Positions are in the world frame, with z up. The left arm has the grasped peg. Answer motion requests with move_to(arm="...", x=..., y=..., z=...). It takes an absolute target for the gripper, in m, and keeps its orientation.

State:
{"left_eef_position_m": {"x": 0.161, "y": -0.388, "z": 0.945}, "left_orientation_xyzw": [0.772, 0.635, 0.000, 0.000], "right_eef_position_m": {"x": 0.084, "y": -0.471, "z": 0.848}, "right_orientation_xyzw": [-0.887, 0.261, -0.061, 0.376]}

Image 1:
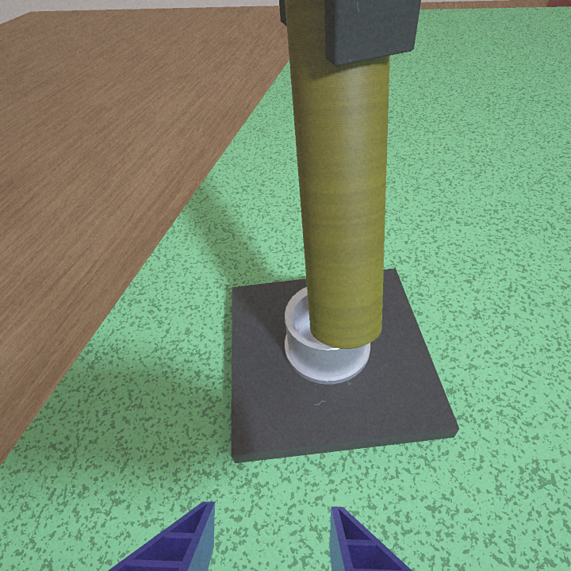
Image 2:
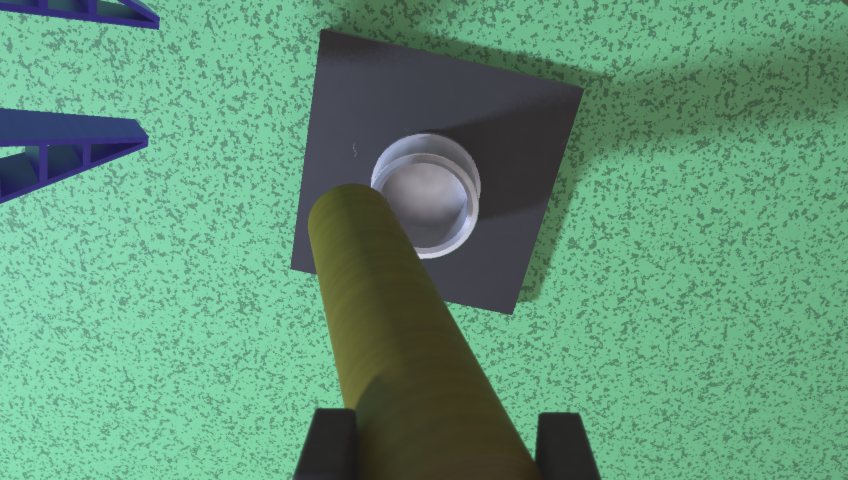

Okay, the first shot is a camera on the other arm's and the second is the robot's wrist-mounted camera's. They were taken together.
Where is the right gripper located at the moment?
{"x": 0.084, "y": -0.471, "z": 0.848}
